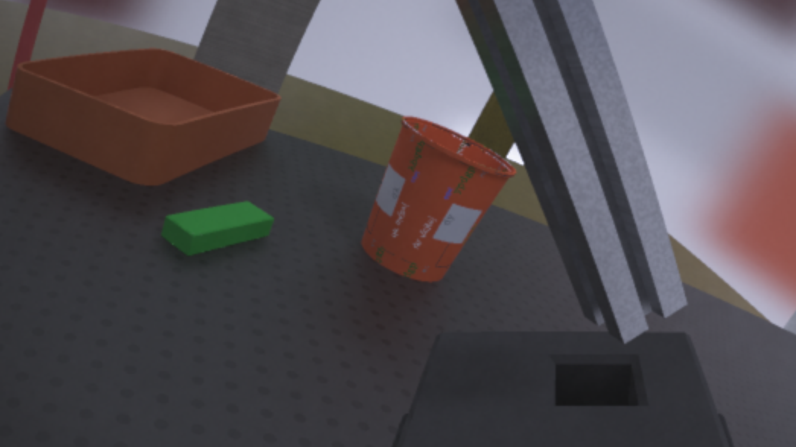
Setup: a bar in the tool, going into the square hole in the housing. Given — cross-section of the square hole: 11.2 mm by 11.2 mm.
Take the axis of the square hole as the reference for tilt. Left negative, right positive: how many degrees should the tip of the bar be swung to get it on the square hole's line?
-19°
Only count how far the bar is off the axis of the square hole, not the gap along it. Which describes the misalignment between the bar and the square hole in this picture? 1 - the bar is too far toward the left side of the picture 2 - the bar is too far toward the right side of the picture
2
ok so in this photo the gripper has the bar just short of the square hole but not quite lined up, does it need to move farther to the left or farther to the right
farther to the left
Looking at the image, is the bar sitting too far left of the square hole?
No
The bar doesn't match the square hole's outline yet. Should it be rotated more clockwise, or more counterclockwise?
It should be rotated more clockwise.
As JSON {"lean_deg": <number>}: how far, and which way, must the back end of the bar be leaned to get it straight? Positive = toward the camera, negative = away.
{"lean_deg": -7}
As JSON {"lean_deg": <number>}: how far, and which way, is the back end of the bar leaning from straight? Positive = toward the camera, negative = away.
{"lean_deg": 7}
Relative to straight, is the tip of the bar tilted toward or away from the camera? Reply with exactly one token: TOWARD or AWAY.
AWAY
